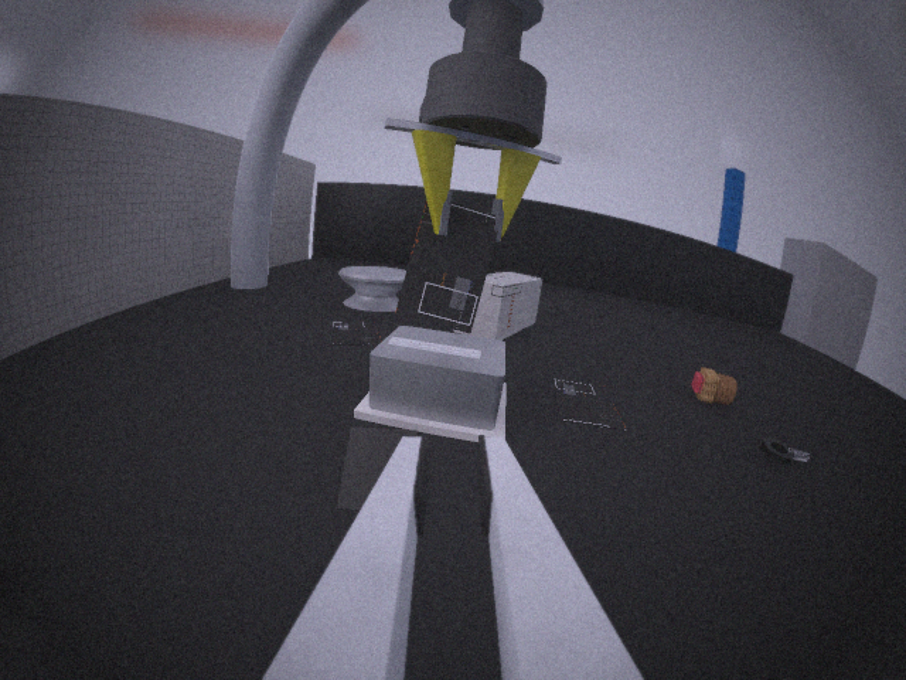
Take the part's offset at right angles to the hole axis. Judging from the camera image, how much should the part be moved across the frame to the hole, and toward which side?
2.8 mm toward the right
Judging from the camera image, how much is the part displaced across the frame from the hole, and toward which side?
2.8 mm toward the left
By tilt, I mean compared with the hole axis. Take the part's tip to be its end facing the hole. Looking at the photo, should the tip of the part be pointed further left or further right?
It should be pointed further right.
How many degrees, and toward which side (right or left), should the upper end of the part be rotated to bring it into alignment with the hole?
9° to the left
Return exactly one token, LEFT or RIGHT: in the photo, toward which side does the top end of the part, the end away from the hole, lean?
RIGHT
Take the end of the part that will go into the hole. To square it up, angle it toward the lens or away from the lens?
Away from the lens
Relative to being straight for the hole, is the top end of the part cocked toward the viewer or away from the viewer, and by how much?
Away from the viewer, 12°
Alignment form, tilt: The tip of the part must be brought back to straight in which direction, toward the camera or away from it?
The tip must be brought back 12° away from the camera.
